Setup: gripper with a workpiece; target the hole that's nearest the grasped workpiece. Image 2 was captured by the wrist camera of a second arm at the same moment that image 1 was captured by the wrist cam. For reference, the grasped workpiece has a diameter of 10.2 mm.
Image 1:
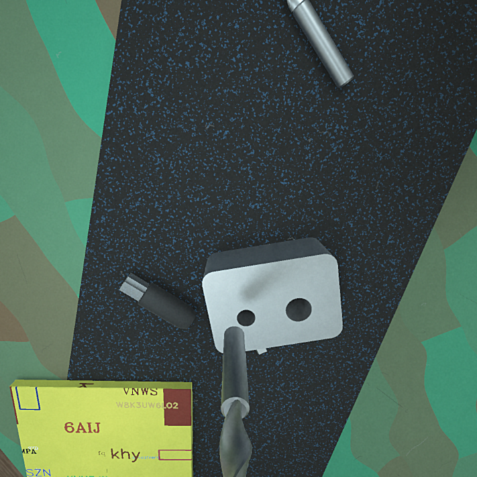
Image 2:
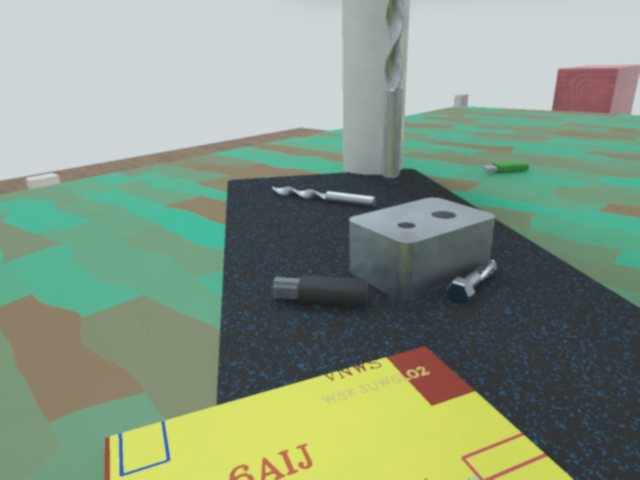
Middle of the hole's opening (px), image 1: (246, 318)
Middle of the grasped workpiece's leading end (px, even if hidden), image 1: (234, 334)
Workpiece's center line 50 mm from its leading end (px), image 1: (235, 414)
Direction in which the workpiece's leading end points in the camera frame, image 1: [-0.02, -0.27, 0.96]
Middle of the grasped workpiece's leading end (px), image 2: (390, 175)
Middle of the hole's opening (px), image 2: (406, 225)
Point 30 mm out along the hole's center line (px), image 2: (408, 175)
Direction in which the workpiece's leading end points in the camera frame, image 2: [0.02, 0.93, 0.37]
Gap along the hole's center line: 0.0291 m
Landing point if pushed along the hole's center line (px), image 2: (388, 223)
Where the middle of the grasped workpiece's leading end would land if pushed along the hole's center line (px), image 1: (233, 306)

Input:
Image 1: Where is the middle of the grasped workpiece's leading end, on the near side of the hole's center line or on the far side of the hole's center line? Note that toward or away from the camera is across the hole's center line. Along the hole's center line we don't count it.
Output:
Near side
